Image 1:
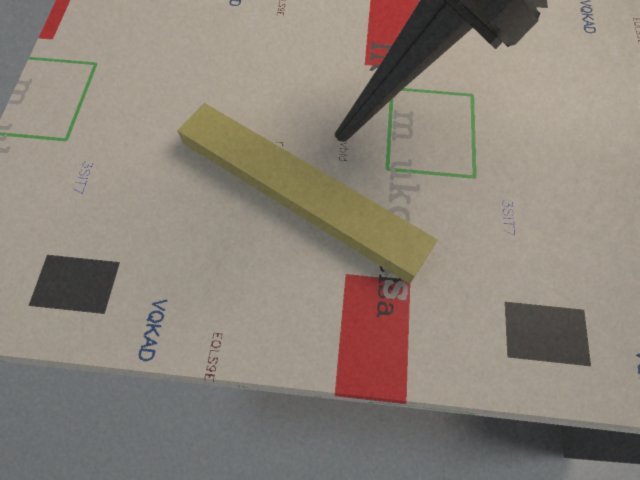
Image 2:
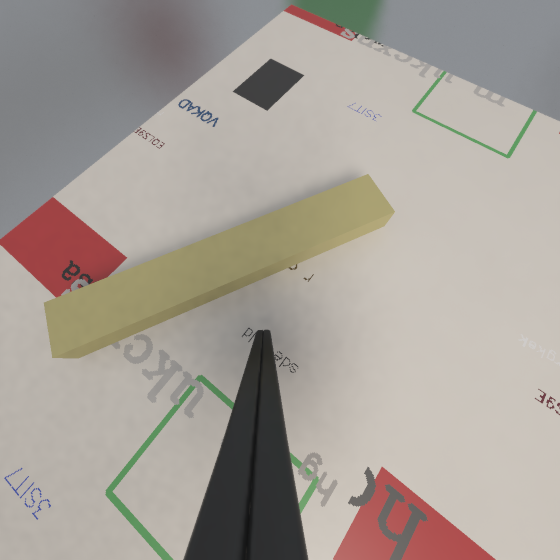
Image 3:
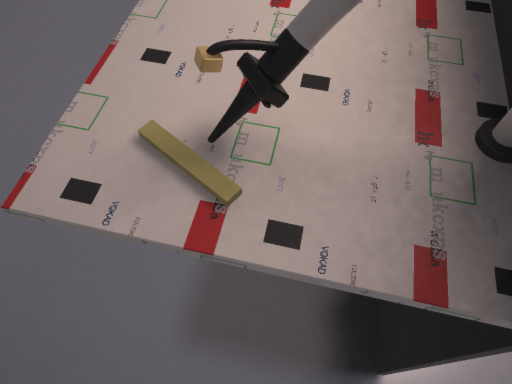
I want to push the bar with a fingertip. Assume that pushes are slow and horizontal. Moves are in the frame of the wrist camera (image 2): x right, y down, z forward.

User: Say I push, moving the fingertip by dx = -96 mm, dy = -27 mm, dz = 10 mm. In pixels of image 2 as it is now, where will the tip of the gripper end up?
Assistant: (111, 289)

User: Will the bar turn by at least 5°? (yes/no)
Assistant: yes

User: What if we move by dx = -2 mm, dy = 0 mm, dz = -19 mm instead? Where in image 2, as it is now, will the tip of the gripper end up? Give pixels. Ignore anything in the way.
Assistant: (258, 343)

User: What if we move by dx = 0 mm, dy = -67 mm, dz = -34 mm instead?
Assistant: (259, 203)

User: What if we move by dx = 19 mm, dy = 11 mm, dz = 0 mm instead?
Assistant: (296, 353)

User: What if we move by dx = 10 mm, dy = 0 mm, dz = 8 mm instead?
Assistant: (281, 332)
